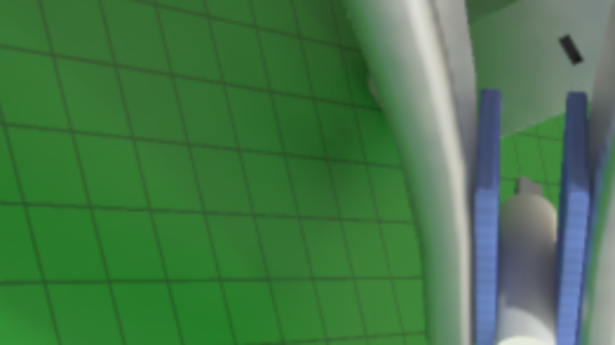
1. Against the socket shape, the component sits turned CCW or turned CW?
CCW
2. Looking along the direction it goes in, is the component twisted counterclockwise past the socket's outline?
Yes.
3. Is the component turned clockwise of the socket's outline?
No.
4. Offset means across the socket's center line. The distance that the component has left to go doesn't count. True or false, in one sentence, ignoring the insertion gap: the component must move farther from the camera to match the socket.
False, it must not move farther from the camera.
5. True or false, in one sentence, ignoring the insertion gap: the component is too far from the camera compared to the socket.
True, it is too far from the camera.
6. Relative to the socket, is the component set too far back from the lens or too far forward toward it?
Too far back from the lens, 14.3 mm.
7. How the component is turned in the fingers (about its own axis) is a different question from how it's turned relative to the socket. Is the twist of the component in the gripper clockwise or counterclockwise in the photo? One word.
clockwise
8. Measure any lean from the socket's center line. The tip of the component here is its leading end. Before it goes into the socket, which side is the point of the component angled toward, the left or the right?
It's angled toward the left.
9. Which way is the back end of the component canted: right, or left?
It's canted right.
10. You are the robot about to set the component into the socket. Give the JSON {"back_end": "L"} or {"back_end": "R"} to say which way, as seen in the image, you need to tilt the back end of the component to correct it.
{"back_end": "L"}
